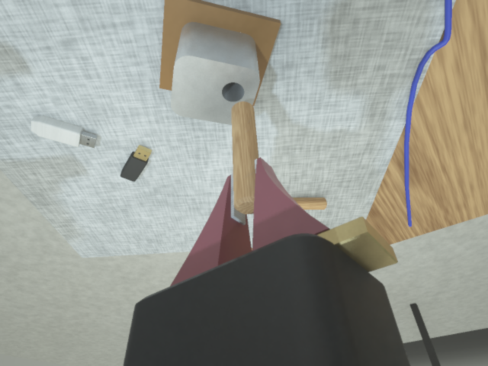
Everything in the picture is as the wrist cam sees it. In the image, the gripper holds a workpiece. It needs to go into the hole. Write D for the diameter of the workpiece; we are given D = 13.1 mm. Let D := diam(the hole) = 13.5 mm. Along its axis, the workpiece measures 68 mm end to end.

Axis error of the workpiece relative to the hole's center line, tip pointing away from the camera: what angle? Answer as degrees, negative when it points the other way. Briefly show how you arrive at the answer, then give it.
If it were straight, the workpiece would be seen about 36° from end-on
It's seen about 38° from end-on
Its tail end leans 38 - 36 = 2° farther from the camera, so its tip points closer to the camera
Final answer: -2
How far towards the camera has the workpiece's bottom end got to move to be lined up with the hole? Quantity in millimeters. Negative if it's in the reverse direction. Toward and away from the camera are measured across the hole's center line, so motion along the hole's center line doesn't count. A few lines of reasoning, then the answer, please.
Tip at [242, 109], hole at [233, 92]
Gap along the axis ≈ 15.2 mm
Pushed straight in, it lands at [241, 93]
Its miss has a component of 1.6 px farther from the camera
Scale that way ≈ 1.44 px/mm
Offset = 1.6 / 1.44 = 1.1 mm
Final answer: 1.1
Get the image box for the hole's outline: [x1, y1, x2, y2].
[221, 82, 244, 101]
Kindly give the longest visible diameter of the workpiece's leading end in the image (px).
17 px
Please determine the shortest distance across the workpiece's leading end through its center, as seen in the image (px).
13 px
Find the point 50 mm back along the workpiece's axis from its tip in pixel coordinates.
[246, 176]
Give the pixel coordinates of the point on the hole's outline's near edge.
[232, 82]
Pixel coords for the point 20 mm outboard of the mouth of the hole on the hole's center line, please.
[233, 113]
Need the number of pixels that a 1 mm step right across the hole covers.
1.7
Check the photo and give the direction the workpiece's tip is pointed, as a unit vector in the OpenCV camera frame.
[-0.04, -0.78, 0.63]
